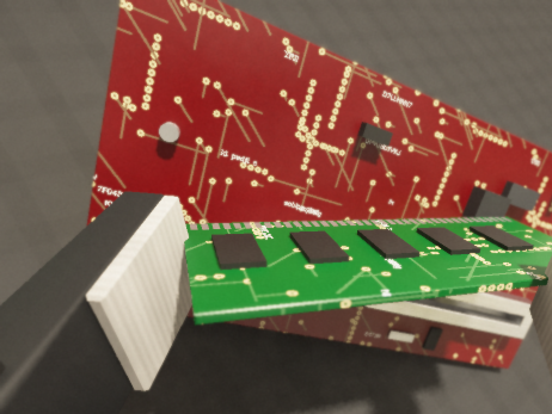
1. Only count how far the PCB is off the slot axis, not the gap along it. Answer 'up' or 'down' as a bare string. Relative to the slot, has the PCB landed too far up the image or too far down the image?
up
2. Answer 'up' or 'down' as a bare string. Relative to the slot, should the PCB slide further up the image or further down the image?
down
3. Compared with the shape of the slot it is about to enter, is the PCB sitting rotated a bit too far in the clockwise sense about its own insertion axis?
No
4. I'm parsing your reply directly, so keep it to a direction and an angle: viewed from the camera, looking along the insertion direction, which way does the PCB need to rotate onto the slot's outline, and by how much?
clockwise 15°
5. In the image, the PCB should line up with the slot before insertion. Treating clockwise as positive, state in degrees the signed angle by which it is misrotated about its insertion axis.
-15°
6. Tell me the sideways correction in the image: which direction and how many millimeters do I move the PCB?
Right, 14 mm
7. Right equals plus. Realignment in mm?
14 mm
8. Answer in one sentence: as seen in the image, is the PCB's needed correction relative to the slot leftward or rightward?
Its needed correction is rightward.
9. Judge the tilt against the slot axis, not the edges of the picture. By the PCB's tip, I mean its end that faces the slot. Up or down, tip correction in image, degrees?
Down 3°
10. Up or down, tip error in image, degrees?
Up 3°
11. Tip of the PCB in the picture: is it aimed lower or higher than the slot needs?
higher
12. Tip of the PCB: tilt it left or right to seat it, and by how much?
Right by 7°
